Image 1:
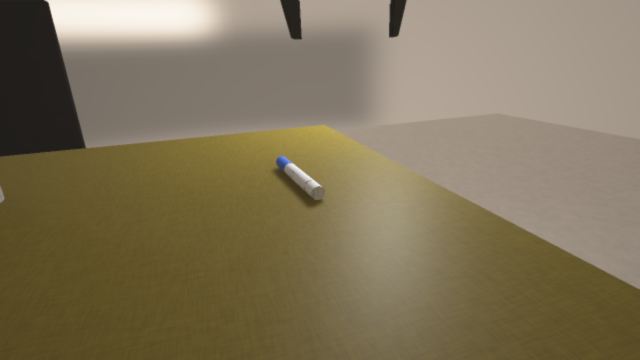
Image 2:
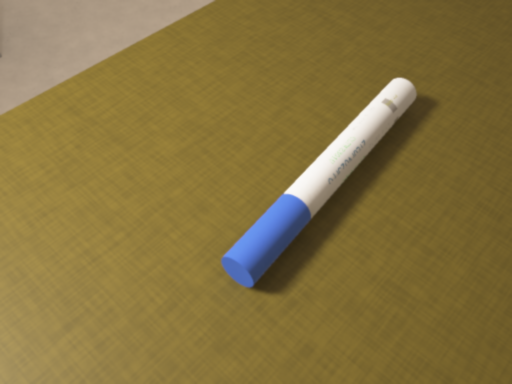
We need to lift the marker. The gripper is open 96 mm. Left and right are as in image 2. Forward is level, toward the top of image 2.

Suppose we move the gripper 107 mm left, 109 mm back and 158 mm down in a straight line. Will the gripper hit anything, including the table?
Yes
